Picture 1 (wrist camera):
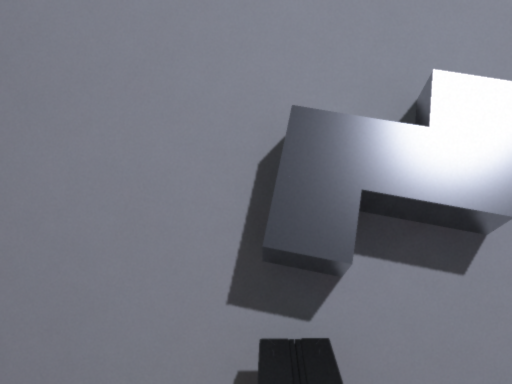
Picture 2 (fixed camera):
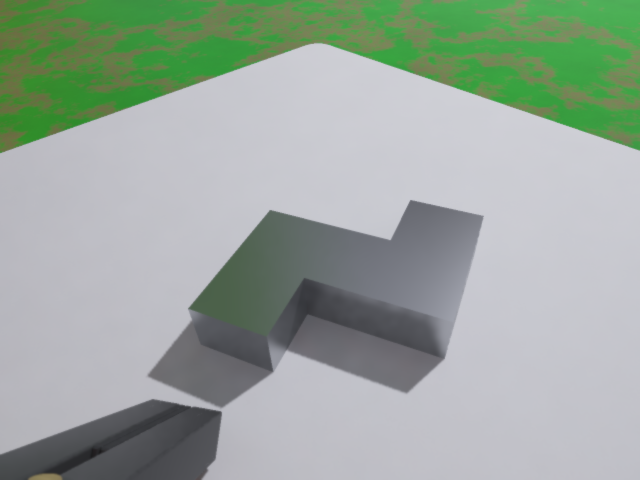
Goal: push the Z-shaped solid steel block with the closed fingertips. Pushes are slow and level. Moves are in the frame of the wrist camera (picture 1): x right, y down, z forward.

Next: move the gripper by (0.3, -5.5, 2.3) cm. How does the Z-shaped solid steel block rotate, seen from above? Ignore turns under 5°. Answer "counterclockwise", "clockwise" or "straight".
clockwise

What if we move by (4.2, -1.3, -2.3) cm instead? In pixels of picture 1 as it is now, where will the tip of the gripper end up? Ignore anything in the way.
(463, 338)

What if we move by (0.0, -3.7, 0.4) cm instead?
(293, 235)

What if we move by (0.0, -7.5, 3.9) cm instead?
(285, 131)
